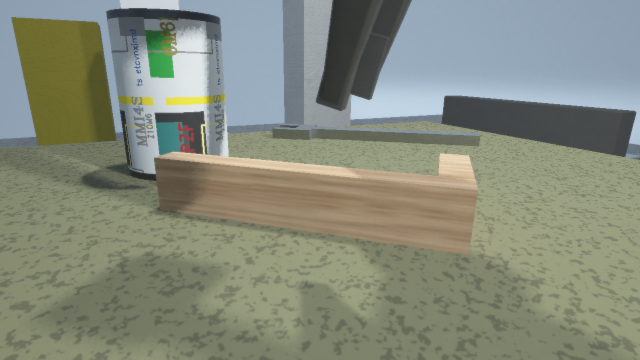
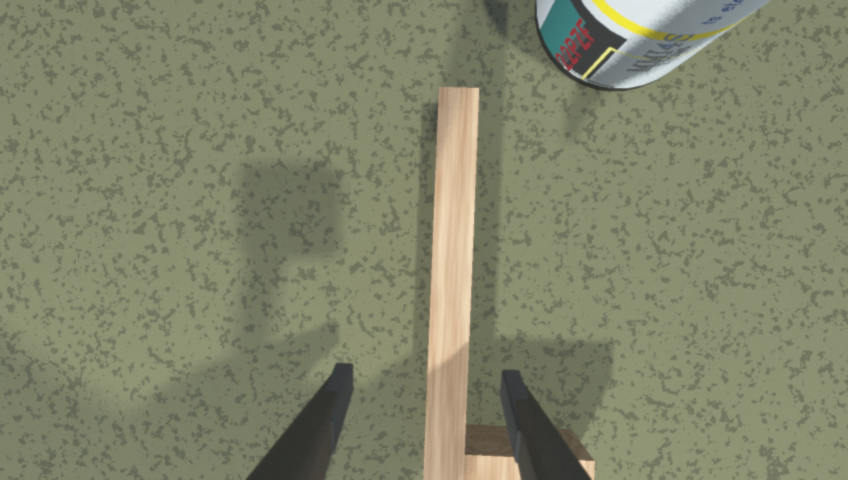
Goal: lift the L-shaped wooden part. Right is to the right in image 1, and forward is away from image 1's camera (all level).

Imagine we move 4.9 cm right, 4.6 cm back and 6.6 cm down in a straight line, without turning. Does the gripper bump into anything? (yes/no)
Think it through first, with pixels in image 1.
Path of the gripper's tip: (347, 100) to (489, 302)
Height above the table: 6.3 cm to -0.3 cm
After 4.7 cm, a finger hits the L-shaped wooden part at (427, 176).
Answer: yes
